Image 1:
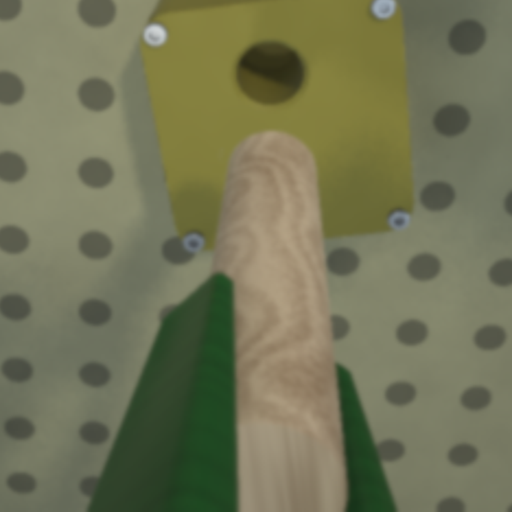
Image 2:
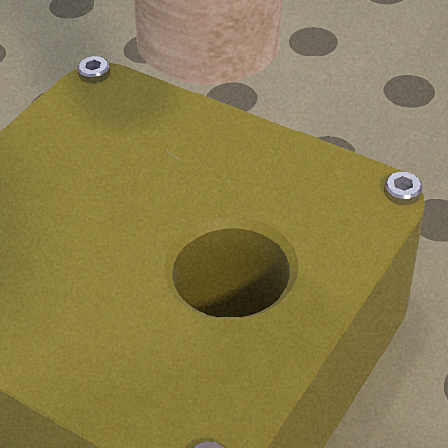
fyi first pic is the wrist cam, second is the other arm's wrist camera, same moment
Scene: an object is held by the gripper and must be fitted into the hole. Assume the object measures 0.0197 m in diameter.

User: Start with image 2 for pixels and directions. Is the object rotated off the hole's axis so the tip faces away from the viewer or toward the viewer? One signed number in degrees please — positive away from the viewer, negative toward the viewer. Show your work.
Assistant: If it were straight, the object would be seen about 54° from end-on
It's seen about 55° from end-on
Its tail end leans 55 - 54 = 1° away from the viewer, so its tip points toward the viewer
So: -1
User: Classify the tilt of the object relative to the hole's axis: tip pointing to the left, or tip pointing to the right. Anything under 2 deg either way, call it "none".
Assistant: left
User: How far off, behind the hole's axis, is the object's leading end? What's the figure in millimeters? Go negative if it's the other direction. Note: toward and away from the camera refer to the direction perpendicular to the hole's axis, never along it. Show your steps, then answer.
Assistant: Image 2: tip at (208, 40), hole at (231, 265)
Image 1: tip at (271, 171), hole at (270, 76)
Let g be the gap along the axis, d the offset away from image 2's camera, and s the offset to the right in image 2
s ≈ -1.5 mm
In image 2 it looks 31.2 mm out along the axis: 0.65 g + 0.76 d + 0.01 s = 31.2
In image 1 it looks -0.6 mm across the axis (right is positive): -0.78 d - 0.63 s = -0.6
Solving: g = 45.7 mm, d = 2.0 mm
So: 2.0
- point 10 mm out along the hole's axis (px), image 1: (270, 91)
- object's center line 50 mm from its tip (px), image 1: (265, 360)
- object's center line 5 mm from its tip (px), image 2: (208, 8)
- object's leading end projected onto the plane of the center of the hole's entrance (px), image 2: (222, 257)
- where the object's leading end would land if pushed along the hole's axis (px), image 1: (268, 83)
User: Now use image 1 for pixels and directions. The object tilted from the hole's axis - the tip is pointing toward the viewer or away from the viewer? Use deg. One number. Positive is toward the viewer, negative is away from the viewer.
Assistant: -2
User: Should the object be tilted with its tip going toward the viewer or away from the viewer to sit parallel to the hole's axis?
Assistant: toward
